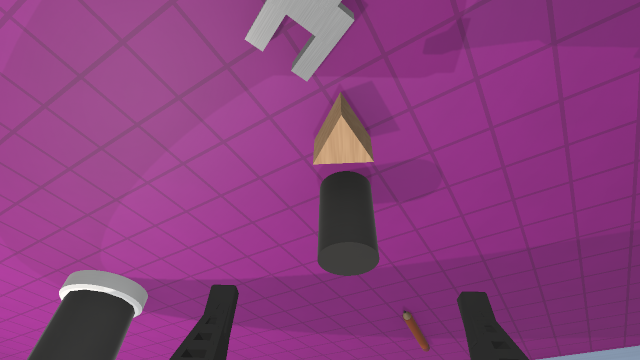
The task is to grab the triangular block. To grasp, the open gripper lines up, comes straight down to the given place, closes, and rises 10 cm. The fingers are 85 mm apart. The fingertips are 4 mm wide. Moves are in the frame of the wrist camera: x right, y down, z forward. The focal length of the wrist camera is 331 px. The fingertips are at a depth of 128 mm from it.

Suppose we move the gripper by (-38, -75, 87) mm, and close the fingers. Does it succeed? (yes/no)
no

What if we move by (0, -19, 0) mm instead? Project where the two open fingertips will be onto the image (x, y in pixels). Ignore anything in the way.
(238, 240) and (459, 246)

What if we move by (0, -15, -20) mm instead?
(222, 263) and (484, 270)

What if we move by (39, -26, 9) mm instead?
(337, 219) and (544, 224)

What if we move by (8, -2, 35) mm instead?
(271, 261) and (444, 265)
